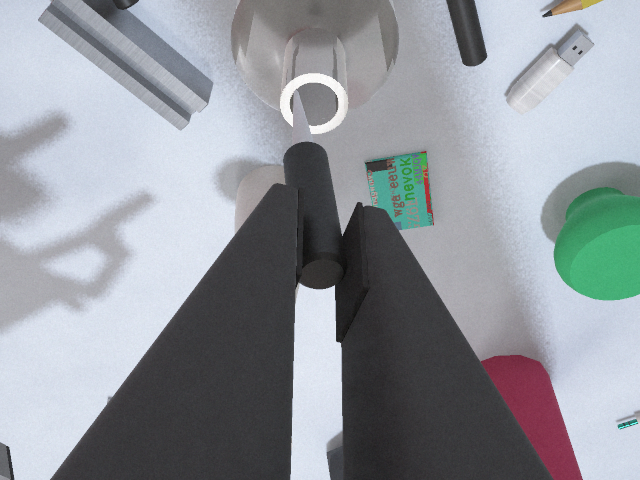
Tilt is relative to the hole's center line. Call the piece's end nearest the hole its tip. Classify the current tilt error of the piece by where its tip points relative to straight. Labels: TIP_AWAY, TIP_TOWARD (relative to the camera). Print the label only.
TIP_TOWARD
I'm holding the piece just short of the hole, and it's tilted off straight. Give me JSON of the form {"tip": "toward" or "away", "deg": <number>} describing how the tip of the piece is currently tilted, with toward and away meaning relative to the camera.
{"tip": "toward", "deg": 3}
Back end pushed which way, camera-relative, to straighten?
Toward the camera.
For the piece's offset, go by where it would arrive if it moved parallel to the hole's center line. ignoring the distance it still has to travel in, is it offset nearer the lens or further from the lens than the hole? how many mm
nearer the lens, 7.8 mm
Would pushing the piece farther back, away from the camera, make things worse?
No
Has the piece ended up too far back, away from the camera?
No
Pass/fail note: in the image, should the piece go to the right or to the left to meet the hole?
To the right
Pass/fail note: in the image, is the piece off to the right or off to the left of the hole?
Off to the left
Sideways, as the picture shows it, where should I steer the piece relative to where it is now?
Further right
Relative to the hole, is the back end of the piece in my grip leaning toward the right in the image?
Yes
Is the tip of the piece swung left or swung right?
It's swung left.
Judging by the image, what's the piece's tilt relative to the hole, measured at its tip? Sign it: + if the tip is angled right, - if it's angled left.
-6°
